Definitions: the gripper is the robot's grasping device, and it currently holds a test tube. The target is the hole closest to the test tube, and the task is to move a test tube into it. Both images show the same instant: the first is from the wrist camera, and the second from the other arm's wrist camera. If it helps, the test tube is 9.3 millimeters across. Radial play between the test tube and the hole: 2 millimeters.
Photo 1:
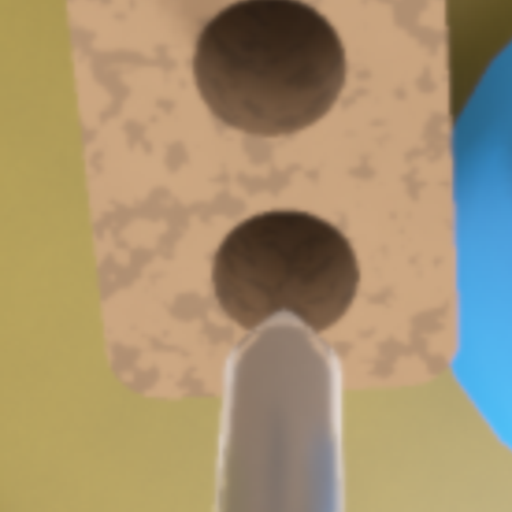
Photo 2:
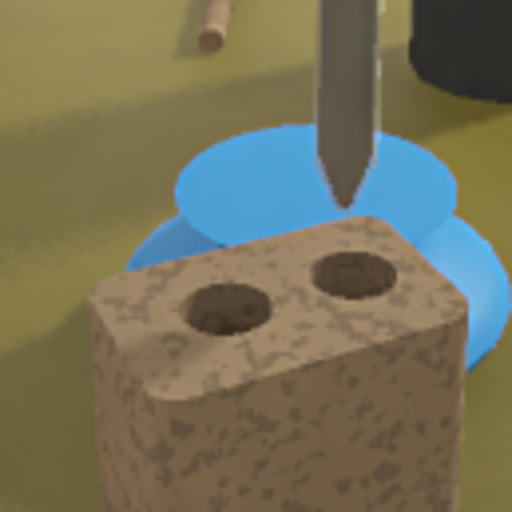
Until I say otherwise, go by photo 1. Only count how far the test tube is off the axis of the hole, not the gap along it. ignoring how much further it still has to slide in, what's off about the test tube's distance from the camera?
it's too close
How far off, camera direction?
1.7 mm too close to the camera.
